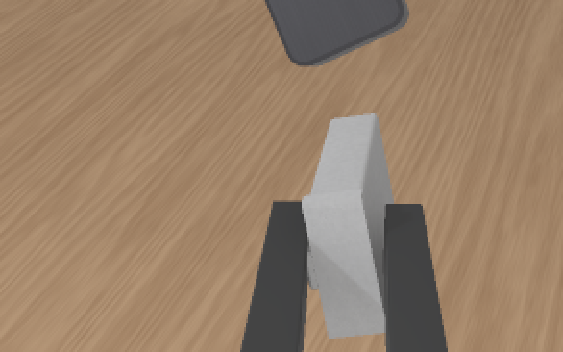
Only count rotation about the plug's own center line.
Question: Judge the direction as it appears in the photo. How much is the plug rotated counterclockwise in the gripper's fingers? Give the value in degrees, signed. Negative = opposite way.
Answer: 12

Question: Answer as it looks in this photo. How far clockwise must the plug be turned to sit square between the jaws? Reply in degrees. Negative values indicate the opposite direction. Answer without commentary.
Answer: 12
